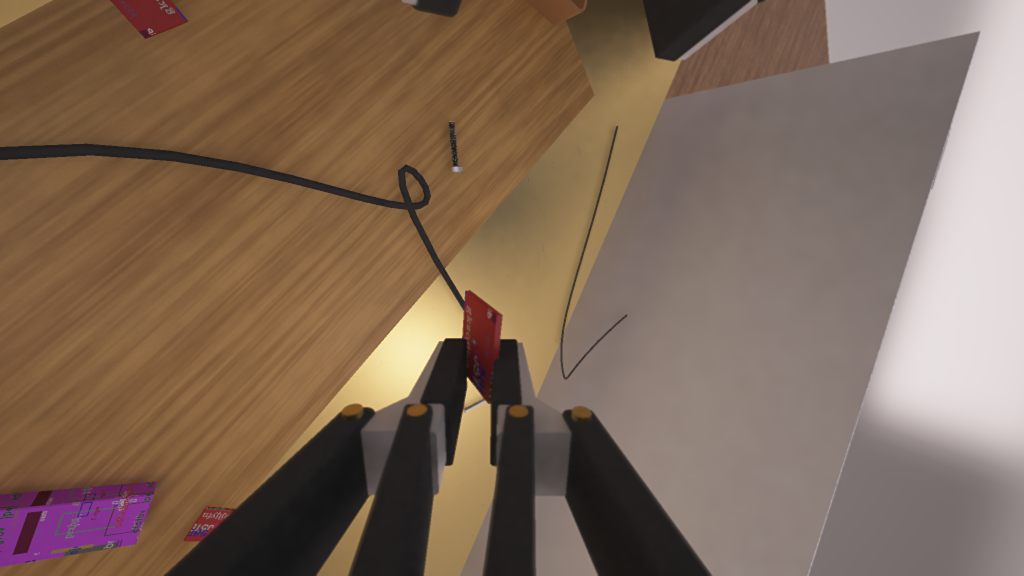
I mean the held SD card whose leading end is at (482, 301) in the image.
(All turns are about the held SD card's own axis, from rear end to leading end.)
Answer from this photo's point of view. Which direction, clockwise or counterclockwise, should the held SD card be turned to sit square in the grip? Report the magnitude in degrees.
30 degrees clockwise

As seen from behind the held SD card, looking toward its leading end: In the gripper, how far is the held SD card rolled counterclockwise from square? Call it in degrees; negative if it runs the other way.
-30

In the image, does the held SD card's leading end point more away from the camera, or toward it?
toward

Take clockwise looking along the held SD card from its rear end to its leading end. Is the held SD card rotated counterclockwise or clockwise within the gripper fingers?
clockwise
